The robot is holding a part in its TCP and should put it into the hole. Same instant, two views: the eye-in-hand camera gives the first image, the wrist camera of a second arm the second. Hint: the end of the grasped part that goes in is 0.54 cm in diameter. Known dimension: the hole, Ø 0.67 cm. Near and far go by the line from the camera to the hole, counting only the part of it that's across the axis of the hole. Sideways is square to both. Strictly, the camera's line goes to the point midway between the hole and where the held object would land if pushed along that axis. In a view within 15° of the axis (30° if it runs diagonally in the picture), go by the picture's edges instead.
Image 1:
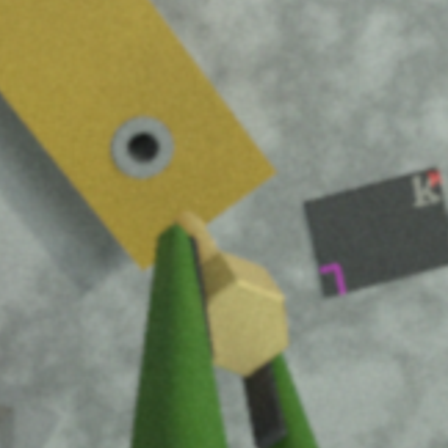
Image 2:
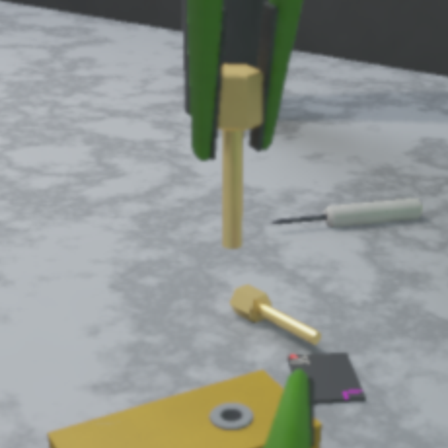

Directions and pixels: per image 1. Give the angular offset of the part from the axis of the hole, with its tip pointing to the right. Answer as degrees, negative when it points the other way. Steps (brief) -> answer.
Tip at [186, 227]
30 mm back along its center line: [220, 290]
If it were straight, that would be at [220, 290]
The difference has a component of 0.0 px to the right
At about 7.01 px/mm, that's 0.0 / 7.01 = 0.0 mm
Its rear end leans asin(0.0 / 30) = 0° that way
Answer: 0
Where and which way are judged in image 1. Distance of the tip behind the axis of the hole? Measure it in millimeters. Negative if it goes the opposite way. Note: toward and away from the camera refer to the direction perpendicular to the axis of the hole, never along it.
0.0
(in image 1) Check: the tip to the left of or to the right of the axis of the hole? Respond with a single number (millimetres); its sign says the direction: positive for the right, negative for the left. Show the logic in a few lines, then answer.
Tip at [186, 227], hole at [142, 148]
Gap along the axis ≈ 55.2 mm
Pushed straight in, it lands at [142, 148]
Its miss has a component of 0.1 px to the right
Scale that way ≈ 4.84 px/mm
Offset = 0.1 / 4.84 = 0.0 mm
Answer: 0.0
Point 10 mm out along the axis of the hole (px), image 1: [149, 160]
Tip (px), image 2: [232, 245]
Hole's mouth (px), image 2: [231, 414]
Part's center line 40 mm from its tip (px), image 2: [233, 91]
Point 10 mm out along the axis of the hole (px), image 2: [231, 386]
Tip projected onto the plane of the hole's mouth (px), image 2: [231, 414]
